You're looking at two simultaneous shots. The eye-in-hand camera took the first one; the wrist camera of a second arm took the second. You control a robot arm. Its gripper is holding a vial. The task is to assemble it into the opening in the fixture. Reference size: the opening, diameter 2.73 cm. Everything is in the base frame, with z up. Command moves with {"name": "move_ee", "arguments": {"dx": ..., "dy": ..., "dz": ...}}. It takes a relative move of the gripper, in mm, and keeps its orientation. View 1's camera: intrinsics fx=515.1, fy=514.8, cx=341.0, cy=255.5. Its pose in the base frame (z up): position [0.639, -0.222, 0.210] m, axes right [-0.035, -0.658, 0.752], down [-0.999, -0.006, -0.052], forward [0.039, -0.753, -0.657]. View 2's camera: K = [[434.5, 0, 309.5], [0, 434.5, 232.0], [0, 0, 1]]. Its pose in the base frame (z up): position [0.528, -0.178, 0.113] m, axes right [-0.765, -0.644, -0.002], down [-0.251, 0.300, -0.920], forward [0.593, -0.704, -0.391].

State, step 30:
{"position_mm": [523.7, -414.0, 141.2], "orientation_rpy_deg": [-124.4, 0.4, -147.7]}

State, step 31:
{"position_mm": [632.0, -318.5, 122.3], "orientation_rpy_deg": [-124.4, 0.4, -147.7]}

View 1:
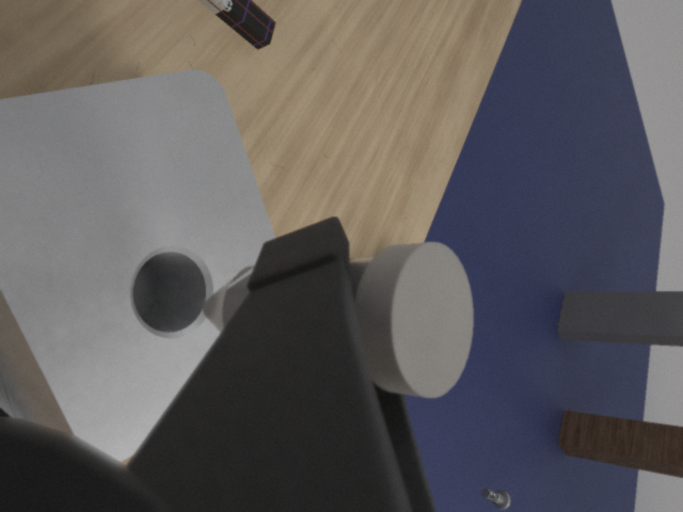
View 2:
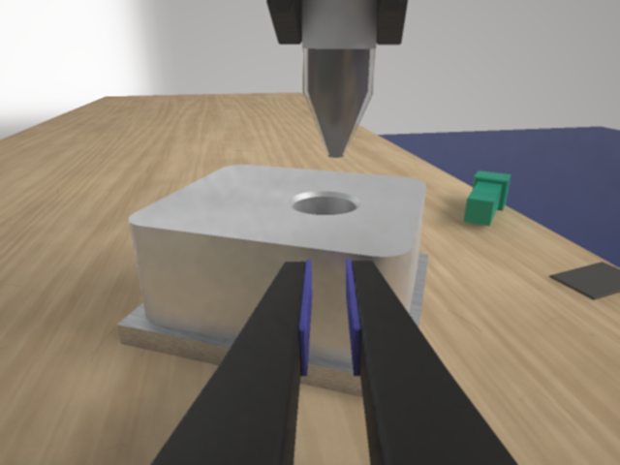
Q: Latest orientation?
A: [-124.4, 0.4, -147.7]

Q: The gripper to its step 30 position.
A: {"name": "move_ee", "arguments": {"dx": -108.3, "dy": -95.5, "dz": 18.9}}
